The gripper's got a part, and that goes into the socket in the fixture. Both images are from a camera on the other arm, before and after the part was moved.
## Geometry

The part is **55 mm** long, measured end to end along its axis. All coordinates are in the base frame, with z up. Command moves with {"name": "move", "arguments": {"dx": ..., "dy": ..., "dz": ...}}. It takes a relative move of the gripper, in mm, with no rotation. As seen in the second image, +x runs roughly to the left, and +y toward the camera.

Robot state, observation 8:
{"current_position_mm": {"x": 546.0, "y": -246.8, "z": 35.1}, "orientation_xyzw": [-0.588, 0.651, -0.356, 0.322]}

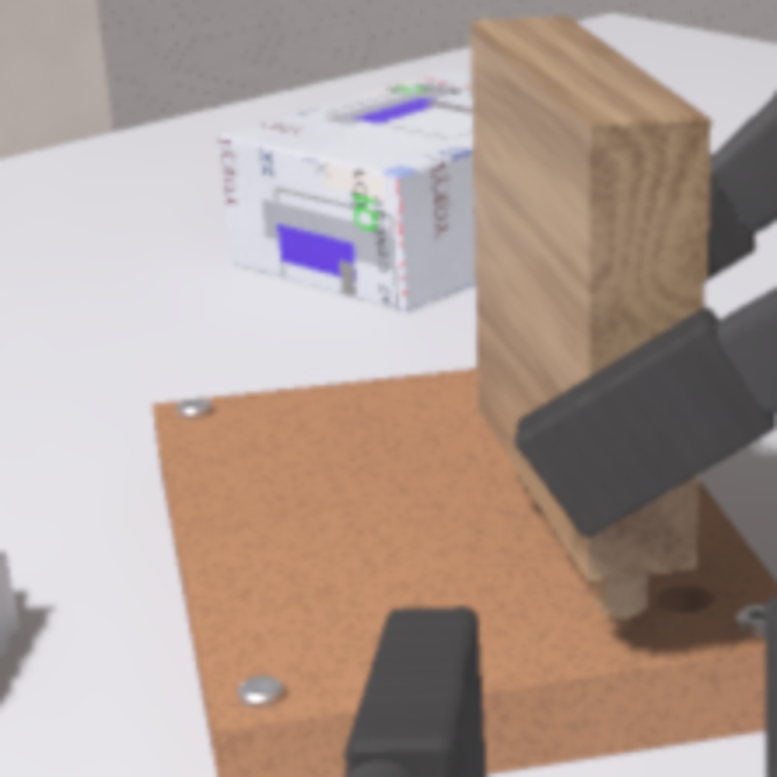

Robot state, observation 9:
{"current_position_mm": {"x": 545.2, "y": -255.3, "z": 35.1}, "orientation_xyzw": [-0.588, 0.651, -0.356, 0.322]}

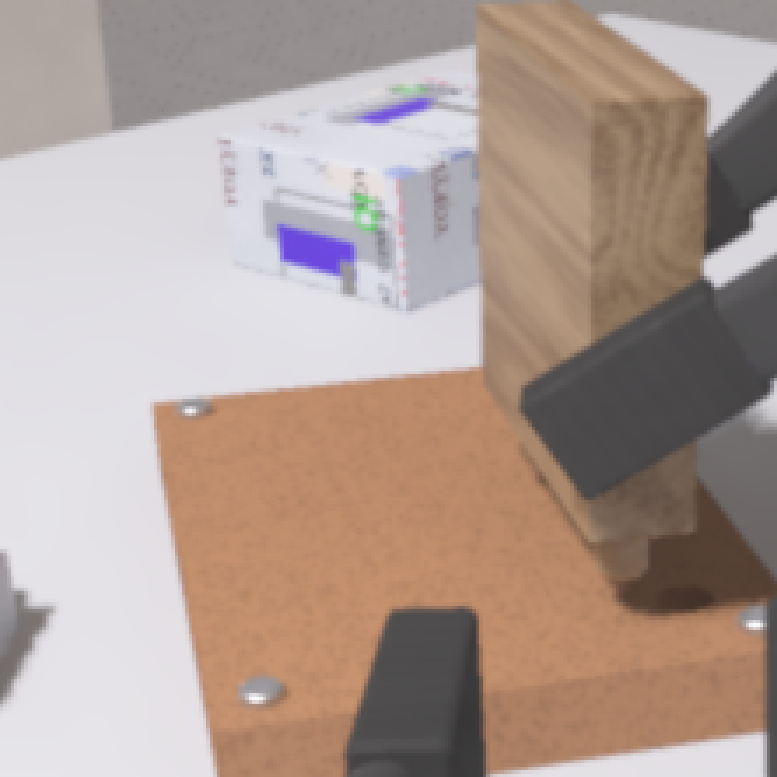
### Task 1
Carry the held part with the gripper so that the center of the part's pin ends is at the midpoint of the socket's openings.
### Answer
{"name": "move", "arguments": {"dx": -7.8, "dy": -1.8, "dz": -4.6}}
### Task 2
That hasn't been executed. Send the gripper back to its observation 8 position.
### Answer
{"name": "move", "arguments": {"dx": 0.8, "dy": 8.5, "dz": 0.0}}
